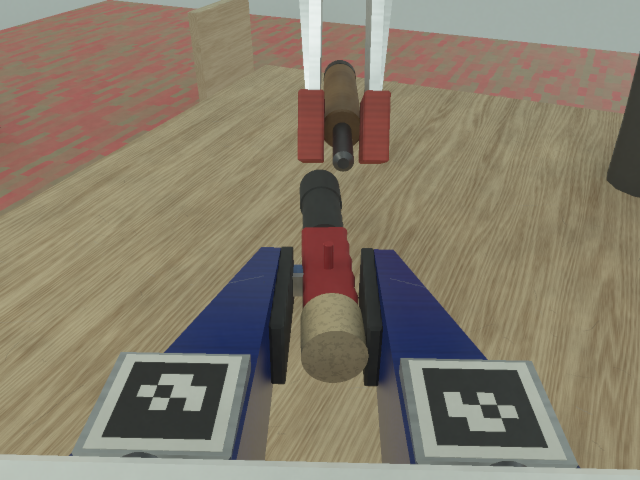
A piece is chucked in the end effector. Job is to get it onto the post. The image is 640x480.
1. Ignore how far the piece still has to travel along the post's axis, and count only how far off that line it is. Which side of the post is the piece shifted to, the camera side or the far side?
The far side, 6.4 mm.

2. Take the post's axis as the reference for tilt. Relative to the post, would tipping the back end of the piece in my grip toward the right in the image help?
No

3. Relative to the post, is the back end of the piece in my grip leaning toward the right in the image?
Yes

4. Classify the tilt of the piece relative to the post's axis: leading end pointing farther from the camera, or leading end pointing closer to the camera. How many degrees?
0°
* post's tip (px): [343, 163]
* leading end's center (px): [319, 187]
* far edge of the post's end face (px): [343, 168]
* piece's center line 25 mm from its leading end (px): [323, 230]
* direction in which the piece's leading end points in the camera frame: [-0.04, -0.49, 0.87]
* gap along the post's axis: 0.0015 m
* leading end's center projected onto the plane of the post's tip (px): [319, 185]
